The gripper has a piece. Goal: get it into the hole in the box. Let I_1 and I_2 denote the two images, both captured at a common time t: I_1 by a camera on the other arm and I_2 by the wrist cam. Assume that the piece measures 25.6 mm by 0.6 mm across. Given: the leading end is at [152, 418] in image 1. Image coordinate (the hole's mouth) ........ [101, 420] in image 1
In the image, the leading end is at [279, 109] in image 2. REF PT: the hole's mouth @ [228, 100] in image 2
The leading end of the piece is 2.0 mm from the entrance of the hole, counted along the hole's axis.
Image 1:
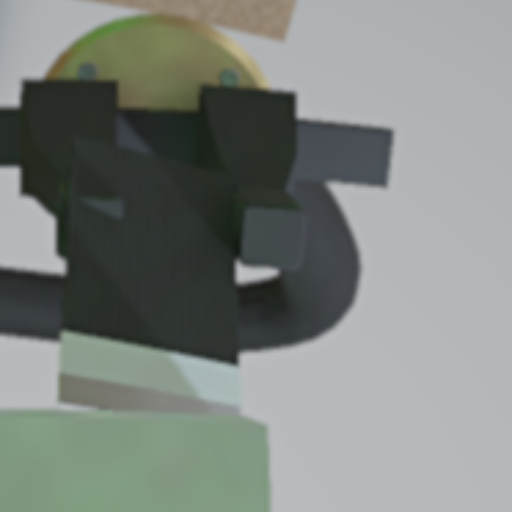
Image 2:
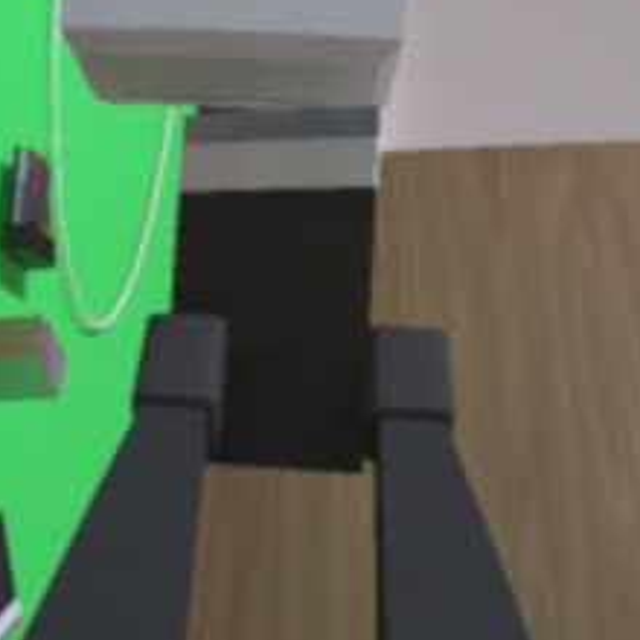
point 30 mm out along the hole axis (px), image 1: [108, 234]
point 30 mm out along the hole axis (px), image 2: [211, 335]
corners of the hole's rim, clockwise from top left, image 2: [121, 94], [335, 103], [334, 108], [123, 99]
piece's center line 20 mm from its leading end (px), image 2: [269, 270]
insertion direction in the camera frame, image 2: [0.05, -1.00, 0.08]
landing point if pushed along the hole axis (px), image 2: [280, 94]
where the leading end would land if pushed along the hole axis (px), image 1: [152, 431]
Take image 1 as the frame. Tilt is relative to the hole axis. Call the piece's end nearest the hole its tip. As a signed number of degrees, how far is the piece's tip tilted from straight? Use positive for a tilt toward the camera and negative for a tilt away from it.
-4°
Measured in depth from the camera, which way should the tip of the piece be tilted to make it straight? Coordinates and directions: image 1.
Toward the camera
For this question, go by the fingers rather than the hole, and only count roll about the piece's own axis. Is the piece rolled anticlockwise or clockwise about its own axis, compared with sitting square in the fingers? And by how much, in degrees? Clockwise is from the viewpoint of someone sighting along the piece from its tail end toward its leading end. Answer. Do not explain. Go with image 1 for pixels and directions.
19° anticlockwise
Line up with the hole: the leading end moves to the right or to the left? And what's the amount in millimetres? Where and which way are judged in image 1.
6.5 mm left
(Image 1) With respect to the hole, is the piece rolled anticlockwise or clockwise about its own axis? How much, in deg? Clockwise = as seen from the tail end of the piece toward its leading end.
19° anticlockwise
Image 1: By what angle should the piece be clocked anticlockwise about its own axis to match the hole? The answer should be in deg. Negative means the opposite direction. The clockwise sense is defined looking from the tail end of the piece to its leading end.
-19
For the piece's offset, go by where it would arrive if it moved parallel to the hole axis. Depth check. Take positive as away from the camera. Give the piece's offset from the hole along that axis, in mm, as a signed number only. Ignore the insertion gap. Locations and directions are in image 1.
+2.9
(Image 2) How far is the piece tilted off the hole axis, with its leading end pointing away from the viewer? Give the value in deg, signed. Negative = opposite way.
-4
